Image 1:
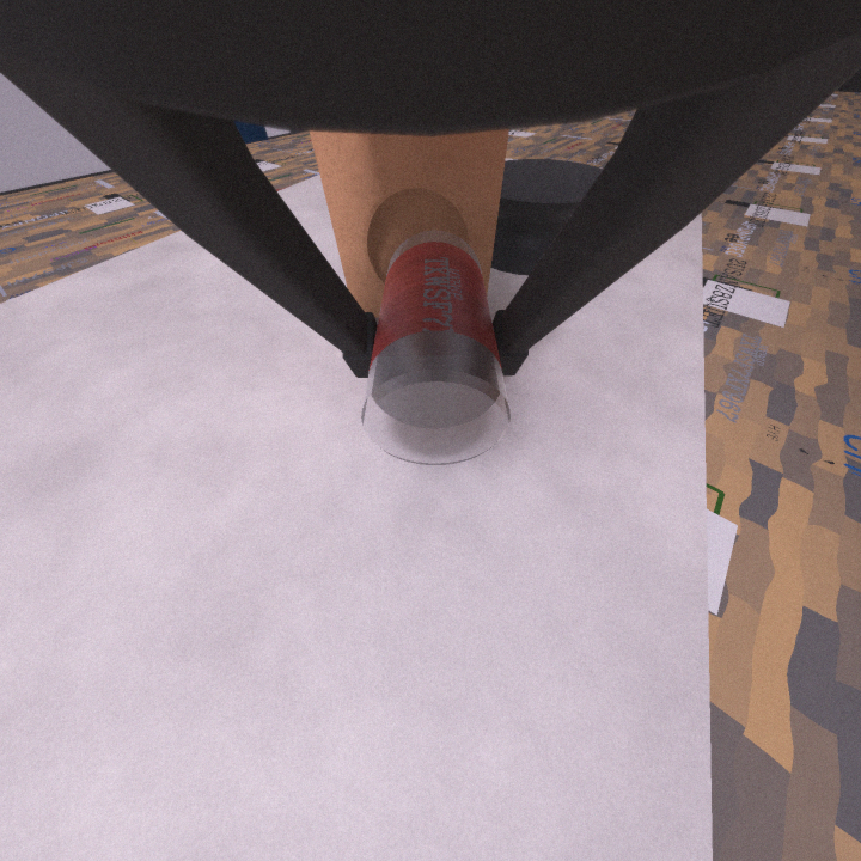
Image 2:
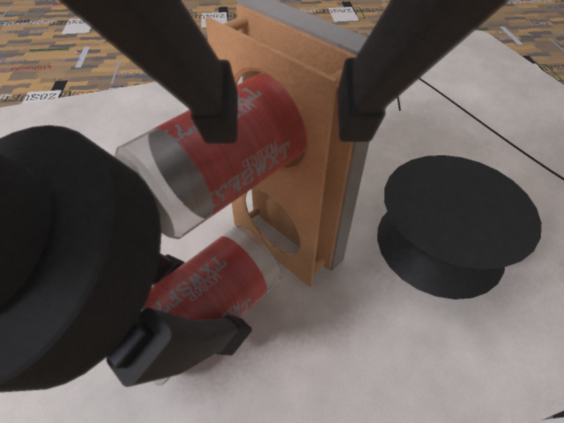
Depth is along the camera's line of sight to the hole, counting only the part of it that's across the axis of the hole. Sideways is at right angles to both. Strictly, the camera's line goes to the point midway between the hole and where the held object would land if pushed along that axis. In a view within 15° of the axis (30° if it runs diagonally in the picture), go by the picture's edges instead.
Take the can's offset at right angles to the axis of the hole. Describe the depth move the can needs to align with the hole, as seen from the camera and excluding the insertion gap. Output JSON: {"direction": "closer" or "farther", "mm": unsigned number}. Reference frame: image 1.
{"direction": "closer", "mm": 4.9}
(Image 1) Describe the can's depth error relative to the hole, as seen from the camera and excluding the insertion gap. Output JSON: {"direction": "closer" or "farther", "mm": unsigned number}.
{"direction": "farther", "mm": 4.9}
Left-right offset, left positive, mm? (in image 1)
-8.0 mm
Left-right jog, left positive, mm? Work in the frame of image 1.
8.0 mm
